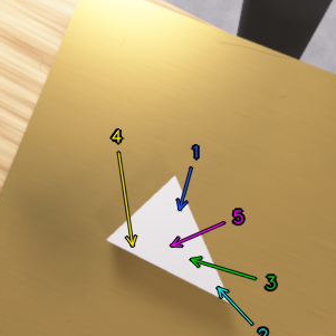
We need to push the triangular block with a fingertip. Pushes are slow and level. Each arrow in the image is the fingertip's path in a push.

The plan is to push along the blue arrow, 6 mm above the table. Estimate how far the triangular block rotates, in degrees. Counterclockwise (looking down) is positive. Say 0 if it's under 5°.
14
